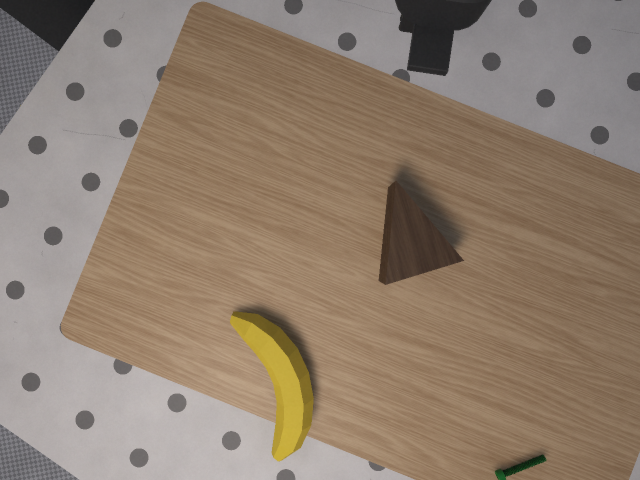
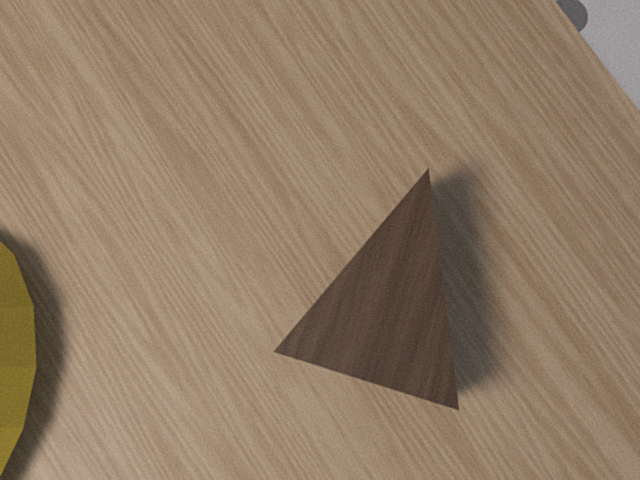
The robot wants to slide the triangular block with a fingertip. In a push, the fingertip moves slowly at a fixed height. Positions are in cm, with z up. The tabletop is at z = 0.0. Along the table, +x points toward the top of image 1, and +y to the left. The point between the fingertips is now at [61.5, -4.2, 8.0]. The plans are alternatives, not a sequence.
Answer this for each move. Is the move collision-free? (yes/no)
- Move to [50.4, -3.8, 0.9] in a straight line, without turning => no
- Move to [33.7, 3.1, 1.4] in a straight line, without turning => no
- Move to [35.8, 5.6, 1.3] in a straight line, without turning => no
